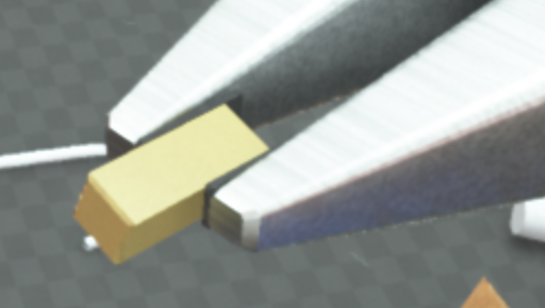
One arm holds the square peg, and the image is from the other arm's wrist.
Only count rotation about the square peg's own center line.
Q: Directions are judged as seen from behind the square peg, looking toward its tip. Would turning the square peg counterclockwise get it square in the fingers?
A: no
